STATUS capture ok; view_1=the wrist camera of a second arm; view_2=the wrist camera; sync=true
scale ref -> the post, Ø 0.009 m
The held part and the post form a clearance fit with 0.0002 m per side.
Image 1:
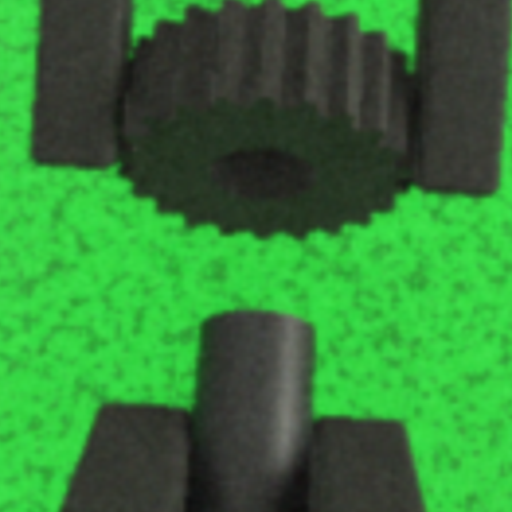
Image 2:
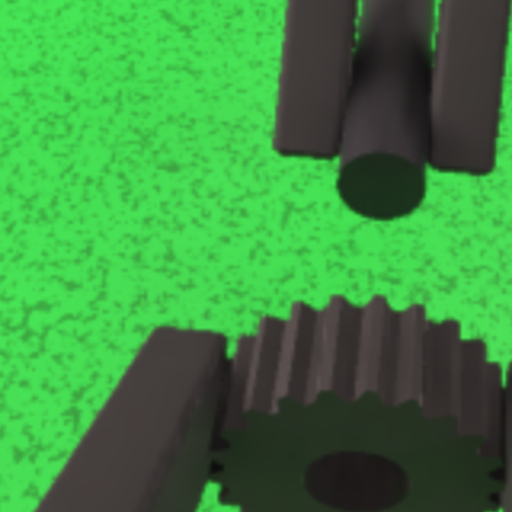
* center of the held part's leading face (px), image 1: (263, 175)
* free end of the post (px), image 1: (258, 330)
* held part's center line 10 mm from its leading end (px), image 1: (270, 79)
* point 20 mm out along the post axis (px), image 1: (273, 103)
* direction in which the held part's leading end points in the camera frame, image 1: [-0.05, 0.86, -0.51]
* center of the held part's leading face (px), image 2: (365, 387)
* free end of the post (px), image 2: (381, 187)
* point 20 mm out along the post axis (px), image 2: (366, 338)
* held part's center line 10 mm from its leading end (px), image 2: (356, 481)
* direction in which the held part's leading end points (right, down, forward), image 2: [0.05, -0.65, 0.76]
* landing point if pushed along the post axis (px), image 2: (377, 252)
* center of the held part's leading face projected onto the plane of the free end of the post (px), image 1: (250, 369)
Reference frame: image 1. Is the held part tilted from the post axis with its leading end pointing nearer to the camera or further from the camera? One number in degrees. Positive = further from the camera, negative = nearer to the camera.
-2
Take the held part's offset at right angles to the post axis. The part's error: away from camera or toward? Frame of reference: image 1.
Away from the camera.
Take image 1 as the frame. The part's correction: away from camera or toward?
Toward the camera.
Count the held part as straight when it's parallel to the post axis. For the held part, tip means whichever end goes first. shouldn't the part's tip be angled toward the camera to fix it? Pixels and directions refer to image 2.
no
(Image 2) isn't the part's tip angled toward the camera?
yes
